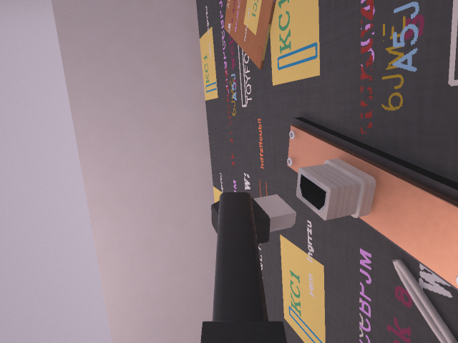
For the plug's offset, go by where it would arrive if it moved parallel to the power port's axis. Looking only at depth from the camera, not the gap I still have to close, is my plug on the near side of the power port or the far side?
It's on the far side.

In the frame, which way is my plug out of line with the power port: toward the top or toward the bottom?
bottom
